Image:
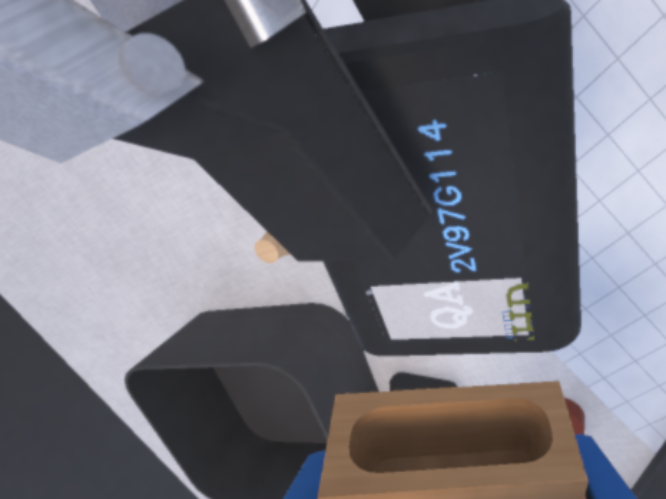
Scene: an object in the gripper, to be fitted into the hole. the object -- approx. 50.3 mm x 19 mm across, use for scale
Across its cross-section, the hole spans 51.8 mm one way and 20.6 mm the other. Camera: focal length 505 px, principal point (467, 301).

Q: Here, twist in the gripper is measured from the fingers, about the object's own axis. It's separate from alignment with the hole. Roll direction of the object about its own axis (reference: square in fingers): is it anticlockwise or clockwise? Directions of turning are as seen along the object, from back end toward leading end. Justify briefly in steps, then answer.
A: Across its leading end, its midline runs from (368, 330) to (576, 322)
Square in the fingers, that would run from (385, 302) to (568, 355)
So it's rolled about 23° anticlockwise
Answer: anticlockwise
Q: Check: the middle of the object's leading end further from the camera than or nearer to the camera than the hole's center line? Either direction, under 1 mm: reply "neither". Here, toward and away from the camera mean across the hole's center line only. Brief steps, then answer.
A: Leading end at (467, 326), hole at (451, 433)
Gap along the axis ≈ 31.8 mm
Pushed straight in, it lands at (469, 416)
Its miss has a component of 15.5 px further from the camera
Scale that way ≈ 3.09 px/mm
Offset = 15.5 / 3.09 = 5.0 mm
Answer: further
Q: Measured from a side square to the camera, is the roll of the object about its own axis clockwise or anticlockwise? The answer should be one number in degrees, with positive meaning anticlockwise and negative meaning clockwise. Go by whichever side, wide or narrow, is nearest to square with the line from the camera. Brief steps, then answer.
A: Across its leading end, its midline runs from (368, 330) to (576, 322)
Square to the camera, that would run from (364, 351) to (570, 301)
So it's rolled about 16° clockwise
Answer: -16
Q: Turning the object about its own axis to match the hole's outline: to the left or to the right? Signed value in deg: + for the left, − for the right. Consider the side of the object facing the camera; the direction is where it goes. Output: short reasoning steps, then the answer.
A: Across its leading end, its midline runs from (368, 330) to (576, 322)
Matched to the hole, that would run from (365, 344) to (573, 307)
So it's rolled about 11° to the left
Answer: -11
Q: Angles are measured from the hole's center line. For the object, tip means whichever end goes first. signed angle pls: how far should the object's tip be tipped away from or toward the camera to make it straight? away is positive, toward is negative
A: -3°
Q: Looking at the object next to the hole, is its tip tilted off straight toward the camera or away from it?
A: Its tip is tilted off away from the camera.
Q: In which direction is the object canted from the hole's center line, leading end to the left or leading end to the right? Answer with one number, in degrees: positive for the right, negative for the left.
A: 9
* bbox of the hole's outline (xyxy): [349, 398, 551, 473]
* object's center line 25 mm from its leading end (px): (446, 235)
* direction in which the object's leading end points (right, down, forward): [0.17, 0.74, 0.65]
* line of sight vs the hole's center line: 37 deg
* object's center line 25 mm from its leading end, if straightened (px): (466, 230)
